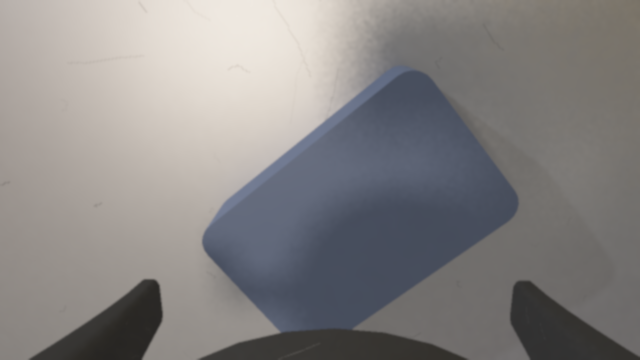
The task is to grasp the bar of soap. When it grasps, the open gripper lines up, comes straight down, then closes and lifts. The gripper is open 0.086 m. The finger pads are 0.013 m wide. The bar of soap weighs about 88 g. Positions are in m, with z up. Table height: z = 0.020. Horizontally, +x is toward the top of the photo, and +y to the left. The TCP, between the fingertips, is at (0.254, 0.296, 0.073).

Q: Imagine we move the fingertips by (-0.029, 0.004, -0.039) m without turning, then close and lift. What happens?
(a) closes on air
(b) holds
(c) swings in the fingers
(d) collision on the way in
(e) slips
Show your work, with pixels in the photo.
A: Open fingertips: (195, 317) and (448, 319)
Their height above the table: 0.014 m
Way in: clear.
The fingers overlap it by 0.011 m from their tips.
They meet a corner or a slope.
That's too steep for friction to hold.
Answer: e
